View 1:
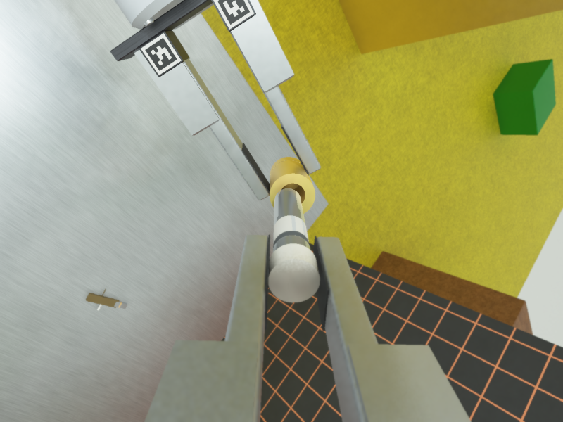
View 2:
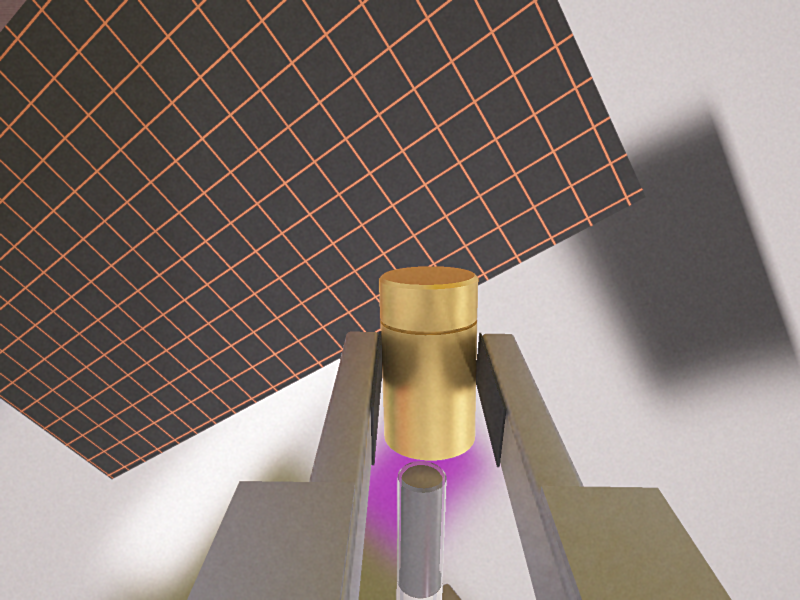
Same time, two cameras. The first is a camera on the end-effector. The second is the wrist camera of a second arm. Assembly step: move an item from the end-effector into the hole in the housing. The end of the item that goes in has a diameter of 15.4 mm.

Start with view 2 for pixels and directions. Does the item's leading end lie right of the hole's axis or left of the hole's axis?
left

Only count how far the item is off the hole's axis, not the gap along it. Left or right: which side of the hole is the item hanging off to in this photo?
left

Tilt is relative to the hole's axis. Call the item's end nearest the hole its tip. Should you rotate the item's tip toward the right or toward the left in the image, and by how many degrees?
Toward the left, 2°

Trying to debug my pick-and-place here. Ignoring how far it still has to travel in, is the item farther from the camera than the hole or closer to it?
Closer

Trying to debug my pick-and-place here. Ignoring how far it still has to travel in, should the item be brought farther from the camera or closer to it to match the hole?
Farther
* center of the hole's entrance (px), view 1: (292, 195)
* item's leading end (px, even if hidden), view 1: (287, 200)
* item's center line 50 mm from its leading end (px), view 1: (290, 239)
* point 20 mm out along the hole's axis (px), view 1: (294, 206)
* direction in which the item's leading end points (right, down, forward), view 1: [-0.01, -0.38, 0.92]
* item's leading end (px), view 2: (422, 474)
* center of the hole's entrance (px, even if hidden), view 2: (429, 434)
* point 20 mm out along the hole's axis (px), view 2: (429, 489)
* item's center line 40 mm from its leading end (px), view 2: (419, 576)
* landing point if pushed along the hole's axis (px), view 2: (421, 439)
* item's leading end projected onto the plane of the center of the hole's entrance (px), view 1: (286, 193)

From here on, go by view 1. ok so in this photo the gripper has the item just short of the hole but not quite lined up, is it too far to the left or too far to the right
too far to the left

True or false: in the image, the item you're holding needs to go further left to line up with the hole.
False
